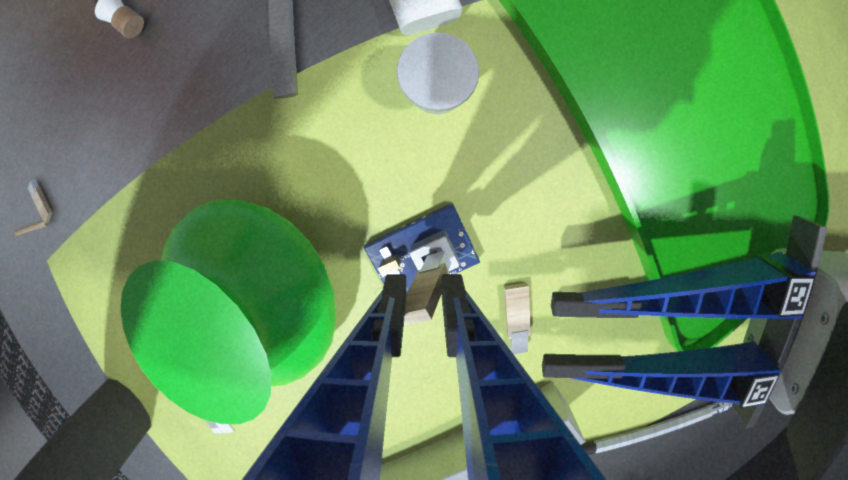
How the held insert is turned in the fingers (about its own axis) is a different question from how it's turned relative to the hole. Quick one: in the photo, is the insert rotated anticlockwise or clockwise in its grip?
It's rotated anticlockwise in its grip.
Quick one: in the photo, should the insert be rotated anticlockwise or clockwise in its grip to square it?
It should be rotated clockwise in its grip.
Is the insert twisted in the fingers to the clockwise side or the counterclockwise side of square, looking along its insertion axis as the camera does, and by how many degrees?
the counterclockwise side, 26 degrees
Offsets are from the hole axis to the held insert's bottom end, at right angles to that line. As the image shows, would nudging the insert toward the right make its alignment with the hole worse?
Yes
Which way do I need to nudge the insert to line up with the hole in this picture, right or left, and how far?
Left, 1.9 mm
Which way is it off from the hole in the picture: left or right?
Right
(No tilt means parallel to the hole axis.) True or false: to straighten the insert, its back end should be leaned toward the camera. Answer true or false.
true
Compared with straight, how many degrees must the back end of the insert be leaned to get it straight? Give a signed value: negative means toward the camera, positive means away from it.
-13°
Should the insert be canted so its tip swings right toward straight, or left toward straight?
Left
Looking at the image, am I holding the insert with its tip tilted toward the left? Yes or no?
No
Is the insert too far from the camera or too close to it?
Too close to the camera, by 0.9 mm.
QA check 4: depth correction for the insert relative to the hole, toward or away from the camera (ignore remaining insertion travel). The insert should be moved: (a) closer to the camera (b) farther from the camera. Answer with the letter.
b
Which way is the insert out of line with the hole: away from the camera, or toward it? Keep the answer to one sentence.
It is out of line toward the camera.
